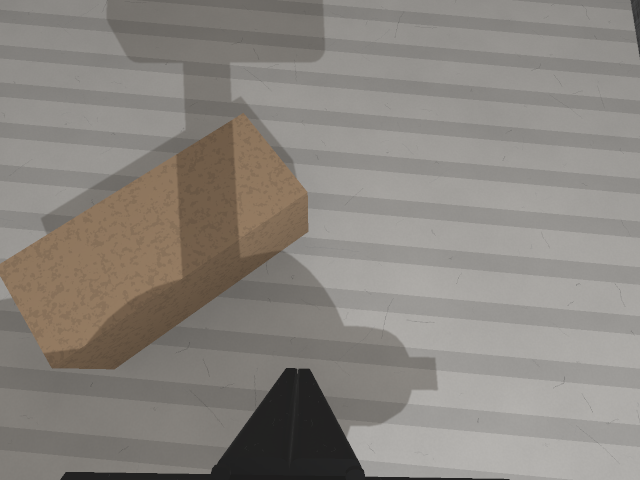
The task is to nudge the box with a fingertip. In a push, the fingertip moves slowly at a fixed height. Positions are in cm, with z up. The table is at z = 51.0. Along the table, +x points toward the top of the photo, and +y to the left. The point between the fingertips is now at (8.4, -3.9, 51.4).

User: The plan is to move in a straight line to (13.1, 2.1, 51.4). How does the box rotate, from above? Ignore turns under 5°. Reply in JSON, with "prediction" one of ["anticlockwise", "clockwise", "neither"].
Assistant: {"prediction": "clockwise"}

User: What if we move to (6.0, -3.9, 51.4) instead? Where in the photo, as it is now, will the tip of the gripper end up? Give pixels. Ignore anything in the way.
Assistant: (296, 441)

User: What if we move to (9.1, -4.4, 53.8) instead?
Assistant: (308, 354)
